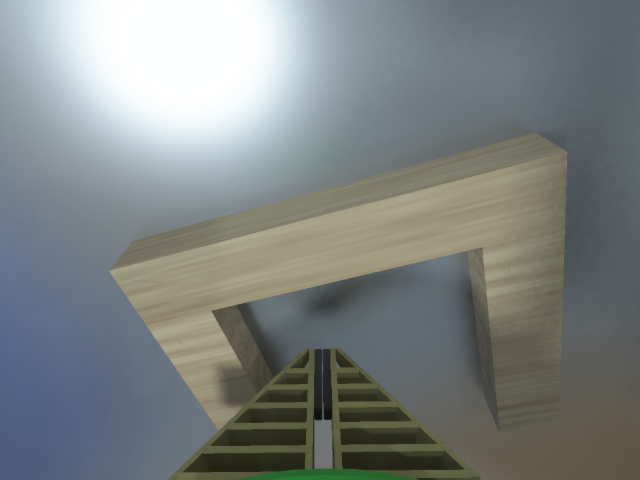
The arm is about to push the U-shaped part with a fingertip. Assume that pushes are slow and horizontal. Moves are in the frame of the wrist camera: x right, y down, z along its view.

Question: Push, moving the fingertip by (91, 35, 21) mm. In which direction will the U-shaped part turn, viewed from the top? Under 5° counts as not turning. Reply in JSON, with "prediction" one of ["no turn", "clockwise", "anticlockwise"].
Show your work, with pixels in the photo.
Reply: The push goes from (322, 353) to (565, 432).
In the photo, it goes mostly right.
The center of mass is at (355, 315). Projected to the push's height, it's at (356, 322).
The push's line passes below the center of mass.
Pushing right, below the center of mass, turns it counterclockwise.
Answer: {"prediction": "anticlockwise"}
